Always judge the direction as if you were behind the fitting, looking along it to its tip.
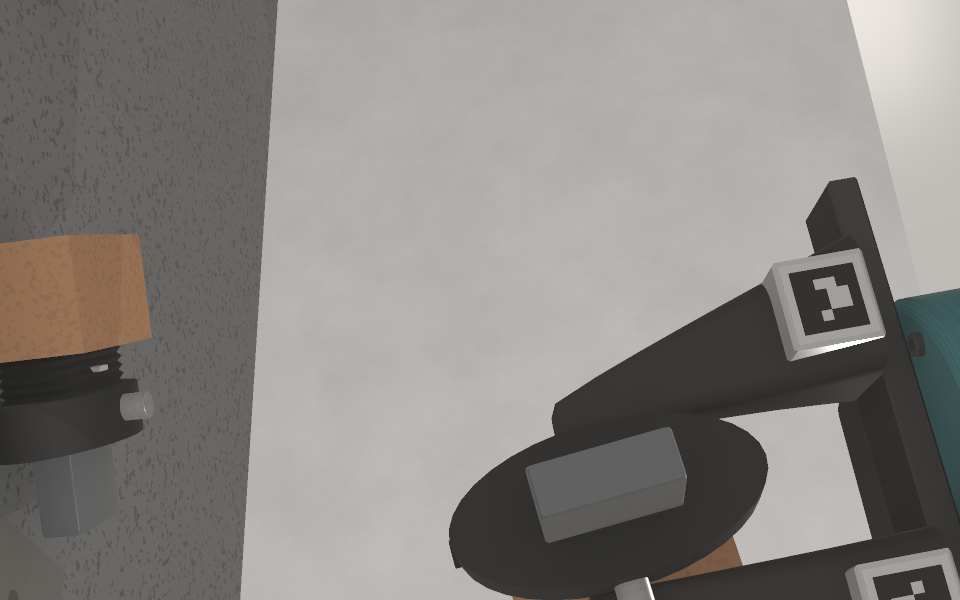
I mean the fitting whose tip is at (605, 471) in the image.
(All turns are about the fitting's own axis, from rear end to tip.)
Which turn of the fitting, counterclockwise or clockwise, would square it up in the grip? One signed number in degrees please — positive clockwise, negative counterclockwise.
-4
